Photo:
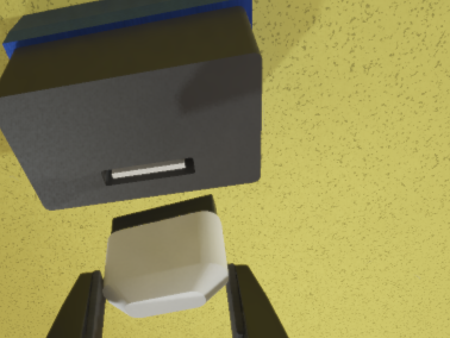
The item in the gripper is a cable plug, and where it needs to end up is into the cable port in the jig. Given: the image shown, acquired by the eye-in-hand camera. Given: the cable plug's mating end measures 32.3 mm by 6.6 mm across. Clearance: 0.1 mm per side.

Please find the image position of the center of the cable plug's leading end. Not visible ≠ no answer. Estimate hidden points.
x=163, y=213
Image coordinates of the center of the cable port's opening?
x=148, y=172
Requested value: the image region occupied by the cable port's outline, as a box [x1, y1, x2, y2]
[100, 157, 195, 186]
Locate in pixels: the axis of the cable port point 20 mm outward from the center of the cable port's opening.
x=147, y=211
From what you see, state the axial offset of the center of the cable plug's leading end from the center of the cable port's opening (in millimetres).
22.8 mm
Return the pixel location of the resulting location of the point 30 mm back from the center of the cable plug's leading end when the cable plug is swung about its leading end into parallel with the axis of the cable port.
x=164, y=291
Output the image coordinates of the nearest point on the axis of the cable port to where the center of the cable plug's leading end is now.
x=146, y=218
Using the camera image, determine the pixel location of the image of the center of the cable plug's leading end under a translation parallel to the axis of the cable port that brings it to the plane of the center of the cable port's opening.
x=163, y=167
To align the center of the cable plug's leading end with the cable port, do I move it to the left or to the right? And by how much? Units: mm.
left, 5.2 mm
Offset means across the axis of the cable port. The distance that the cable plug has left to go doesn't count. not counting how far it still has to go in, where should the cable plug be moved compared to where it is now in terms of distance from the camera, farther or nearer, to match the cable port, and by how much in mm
farther, 2.3 mm
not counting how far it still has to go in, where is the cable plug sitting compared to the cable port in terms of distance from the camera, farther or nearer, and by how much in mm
nearer, 2.3 mm
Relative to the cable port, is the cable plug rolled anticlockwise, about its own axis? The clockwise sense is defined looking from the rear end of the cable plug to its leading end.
yes
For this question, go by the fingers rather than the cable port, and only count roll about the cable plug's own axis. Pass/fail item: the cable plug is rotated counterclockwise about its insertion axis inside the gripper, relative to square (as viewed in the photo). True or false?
True
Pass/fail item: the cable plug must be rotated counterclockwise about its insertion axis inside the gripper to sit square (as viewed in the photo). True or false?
False
